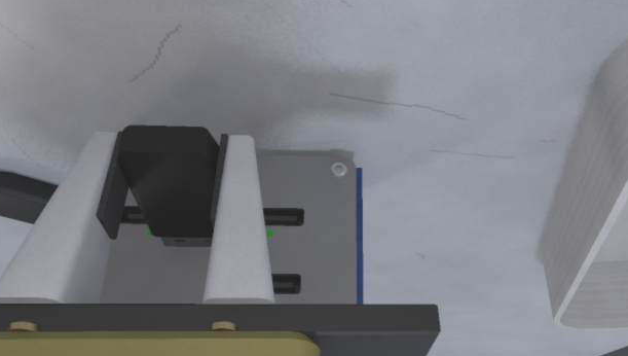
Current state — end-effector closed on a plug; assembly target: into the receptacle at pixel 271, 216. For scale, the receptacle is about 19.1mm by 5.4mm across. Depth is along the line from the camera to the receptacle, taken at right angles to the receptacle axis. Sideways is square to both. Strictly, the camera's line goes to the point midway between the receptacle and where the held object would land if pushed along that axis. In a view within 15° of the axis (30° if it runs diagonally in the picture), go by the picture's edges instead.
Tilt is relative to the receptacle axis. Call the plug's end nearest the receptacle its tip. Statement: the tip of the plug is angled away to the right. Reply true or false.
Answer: false

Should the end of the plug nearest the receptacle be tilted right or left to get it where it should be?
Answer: right

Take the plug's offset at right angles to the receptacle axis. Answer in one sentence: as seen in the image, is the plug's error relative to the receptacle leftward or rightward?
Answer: Its error is leftward.

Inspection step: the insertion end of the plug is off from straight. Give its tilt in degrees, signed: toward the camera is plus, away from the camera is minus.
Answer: 3°

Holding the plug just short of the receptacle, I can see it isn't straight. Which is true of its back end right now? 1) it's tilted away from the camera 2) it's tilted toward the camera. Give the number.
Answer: 1

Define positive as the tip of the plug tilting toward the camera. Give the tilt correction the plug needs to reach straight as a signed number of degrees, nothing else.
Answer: -3
